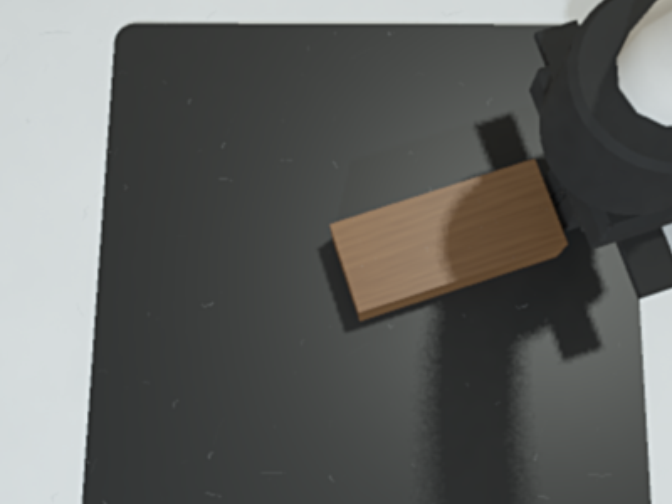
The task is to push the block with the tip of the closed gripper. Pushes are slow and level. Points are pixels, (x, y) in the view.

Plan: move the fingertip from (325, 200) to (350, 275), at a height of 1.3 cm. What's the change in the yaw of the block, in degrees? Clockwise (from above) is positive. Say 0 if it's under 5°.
-30
